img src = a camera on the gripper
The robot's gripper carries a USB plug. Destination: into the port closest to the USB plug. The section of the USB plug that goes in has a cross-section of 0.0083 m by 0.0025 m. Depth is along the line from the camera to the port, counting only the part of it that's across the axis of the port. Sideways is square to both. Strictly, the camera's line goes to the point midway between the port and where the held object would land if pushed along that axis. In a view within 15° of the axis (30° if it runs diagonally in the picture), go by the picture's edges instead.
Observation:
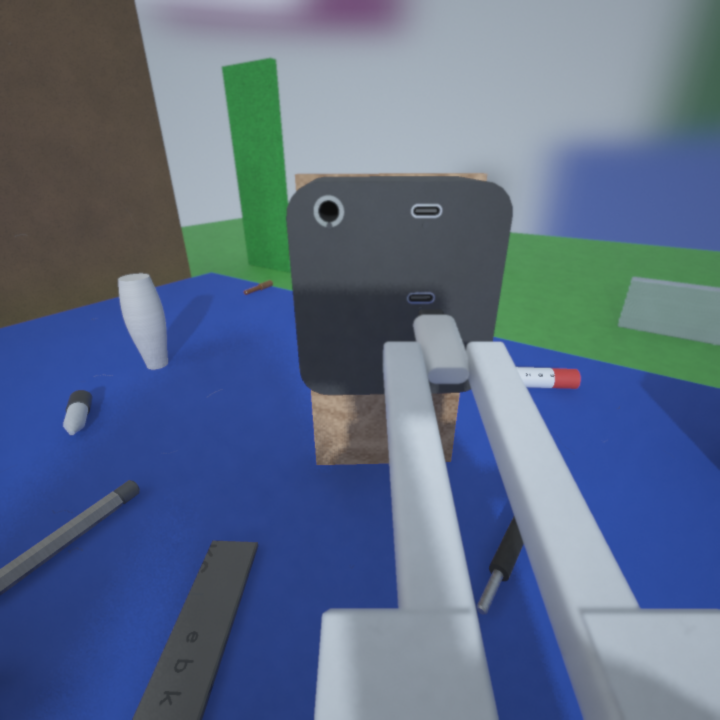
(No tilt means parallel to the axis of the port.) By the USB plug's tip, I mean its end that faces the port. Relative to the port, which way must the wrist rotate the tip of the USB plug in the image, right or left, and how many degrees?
Left, 6 degrees
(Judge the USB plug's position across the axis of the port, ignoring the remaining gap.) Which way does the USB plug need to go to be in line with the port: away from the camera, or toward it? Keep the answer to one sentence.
It needs to go toward the camera.
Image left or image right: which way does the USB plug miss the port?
Image right
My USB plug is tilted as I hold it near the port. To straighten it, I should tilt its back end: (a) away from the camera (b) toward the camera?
b
